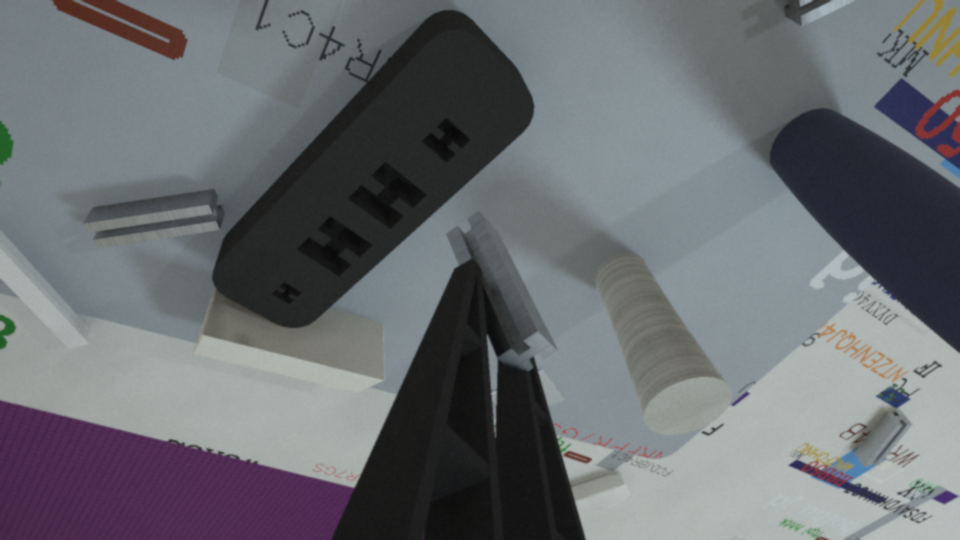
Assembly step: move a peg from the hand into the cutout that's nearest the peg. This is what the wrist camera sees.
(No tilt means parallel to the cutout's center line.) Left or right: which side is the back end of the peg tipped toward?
Right

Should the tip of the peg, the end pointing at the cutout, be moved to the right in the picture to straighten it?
Yes

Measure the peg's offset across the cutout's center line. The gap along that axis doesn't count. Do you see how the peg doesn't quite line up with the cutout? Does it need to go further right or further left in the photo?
It needs to go further left.

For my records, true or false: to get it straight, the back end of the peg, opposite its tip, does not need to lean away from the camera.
True

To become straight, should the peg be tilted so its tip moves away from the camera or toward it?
It should be tilted so its tip moves away from the camera.

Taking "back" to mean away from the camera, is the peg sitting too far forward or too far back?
too far back

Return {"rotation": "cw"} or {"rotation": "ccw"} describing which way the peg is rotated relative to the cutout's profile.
{"rotation": "cw"}
